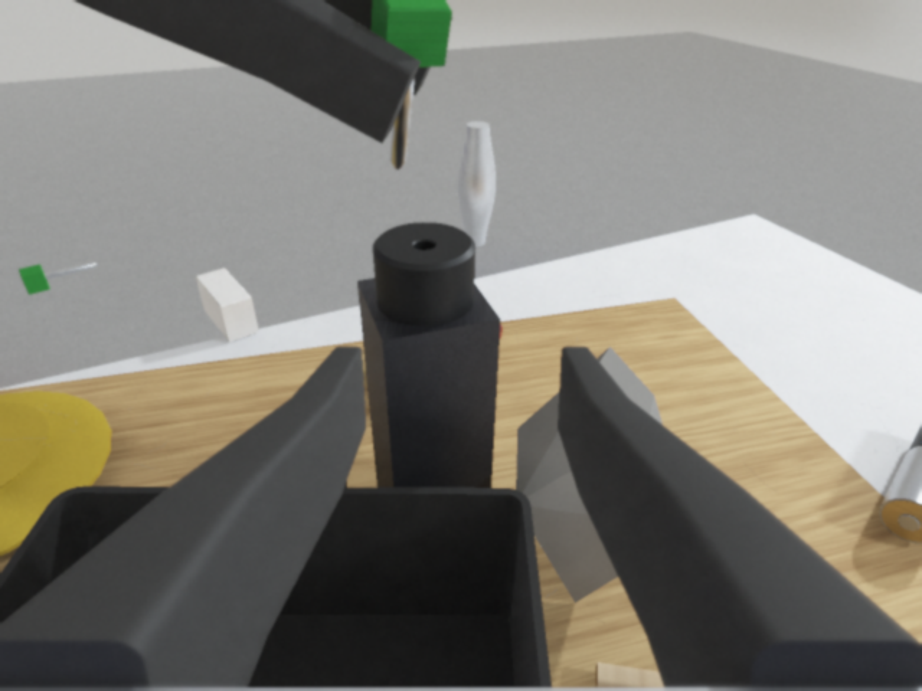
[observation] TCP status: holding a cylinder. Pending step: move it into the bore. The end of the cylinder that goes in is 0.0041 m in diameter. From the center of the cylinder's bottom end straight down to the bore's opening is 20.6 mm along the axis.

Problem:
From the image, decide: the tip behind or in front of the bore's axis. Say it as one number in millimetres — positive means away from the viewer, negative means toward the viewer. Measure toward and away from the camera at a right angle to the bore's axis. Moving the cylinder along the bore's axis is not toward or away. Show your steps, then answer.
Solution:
Tip at [397, 166], bore at [424, 244]
Gap along the axis ≈ 20.6 mm
Pushed straight in, it lands at [401, 240]
Its miss has a component of 4.2 px away from the viewer
Scale that way ≈ 1.64 px/mm
Offset = 4.2 / 1.64 = 2.6 mm
=> 2.6

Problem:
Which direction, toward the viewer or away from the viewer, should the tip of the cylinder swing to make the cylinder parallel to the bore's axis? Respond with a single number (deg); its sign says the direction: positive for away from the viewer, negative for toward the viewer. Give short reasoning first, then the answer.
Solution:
If it were straight, the cylinder would be seen about 71° from end-on
It's seen about 52° from end-on
Its rear end leans 71 - 52 = 19° toward the viewer, so its tip points away from the viewer
=> -19

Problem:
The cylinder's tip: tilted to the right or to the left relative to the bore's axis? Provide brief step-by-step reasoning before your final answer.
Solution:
Tip at [397, 166]
30 mm back along its center line: [407, 53]
If it were straight, that would be at [390, 36]
The difference has a component of 16.1 px to the right
At about 4.56 px/mm, that's 16.1 / 4.56 = 3.5 mm
Its rear end leans asin(3.5 / 30) = 7° that way, so its tip points to the left
=> left
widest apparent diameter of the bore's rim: 22 px
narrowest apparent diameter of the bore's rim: 10 px
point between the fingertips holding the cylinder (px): [417, 80]
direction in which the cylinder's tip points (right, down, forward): [-0.16, 0.60, 0.78]
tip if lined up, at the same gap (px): [422, 170]
